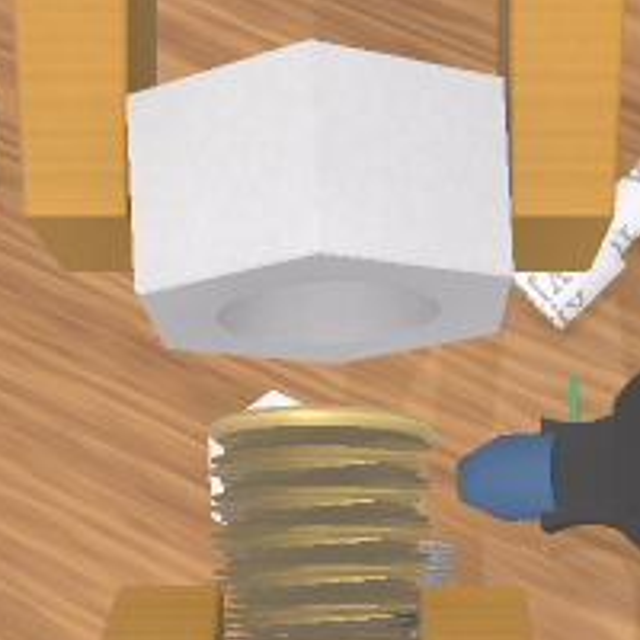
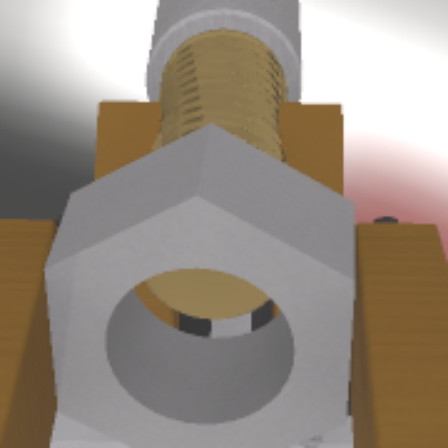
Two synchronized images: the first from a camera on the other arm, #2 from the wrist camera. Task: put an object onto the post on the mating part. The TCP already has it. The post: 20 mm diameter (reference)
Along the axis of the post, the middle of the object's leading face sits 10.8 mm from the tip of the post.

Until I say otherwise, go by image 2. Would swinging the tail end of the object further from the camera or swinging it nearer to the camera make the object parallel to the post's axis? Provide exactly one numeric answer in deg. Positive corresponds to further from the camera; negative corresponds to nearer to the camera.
2.1
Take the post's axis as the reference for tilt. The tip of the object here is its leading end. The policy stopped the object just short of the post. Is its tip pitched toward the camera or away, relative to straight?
Its tip is pitched away from the camera.
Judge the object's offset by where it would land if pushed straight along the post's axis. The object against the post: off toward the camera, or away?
toward the camera
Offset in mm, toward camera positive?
6 mm
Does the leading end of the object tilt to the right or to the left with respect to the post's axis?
Right
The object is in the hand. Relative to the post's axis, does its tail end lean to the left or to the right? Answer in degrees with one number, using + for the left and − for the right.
2.9
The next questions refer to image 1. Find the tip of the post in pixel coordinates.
(321, 423)
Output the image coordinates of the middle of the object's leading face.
(328, 315)
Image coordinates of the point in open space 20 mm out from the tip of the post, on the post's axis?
(321, 191)
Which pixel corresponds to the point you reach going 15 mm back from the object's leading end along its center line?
(320, 150)
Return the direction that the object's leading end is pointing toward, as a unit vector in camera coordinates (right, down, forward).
[0.05, 1.00, -0.03]
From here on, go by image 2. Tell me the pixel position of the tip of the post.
(213, 260)
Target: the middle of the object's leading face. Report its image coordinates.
(212, 266)
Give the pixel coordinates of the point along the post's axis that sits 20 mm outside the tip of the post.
(207, 356)
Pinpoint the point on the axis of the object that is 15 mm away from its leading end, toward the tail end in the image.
(201, 338)
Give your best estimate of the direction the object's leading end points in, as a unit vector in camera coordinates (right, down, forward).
[0.07, -0.57, 0.82]
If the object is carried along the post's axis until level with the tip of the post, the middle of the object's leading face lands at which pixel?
(215, 218)
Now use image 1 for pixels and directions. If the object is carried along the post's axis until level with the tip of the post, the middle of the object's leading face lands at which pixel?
(328, 435)
